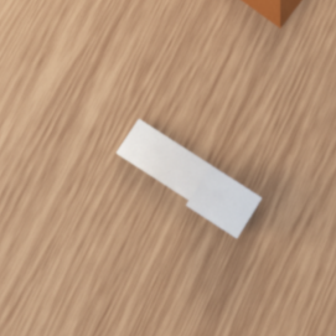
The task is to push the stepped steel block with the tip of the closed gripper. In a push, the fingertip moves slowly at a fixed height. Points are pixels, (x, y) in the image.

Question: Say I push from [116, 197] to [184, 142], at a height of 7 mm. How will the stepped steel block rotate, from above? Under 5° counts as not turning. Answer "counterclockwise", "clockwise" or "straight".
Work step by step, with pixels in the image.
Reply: In the image, it goes mostly right.
The center of mass is at [206, 187].
The push's line passes above the center of mass.
Pushing right, above the center of mass, turns it clockwise.
Answer: clockwise
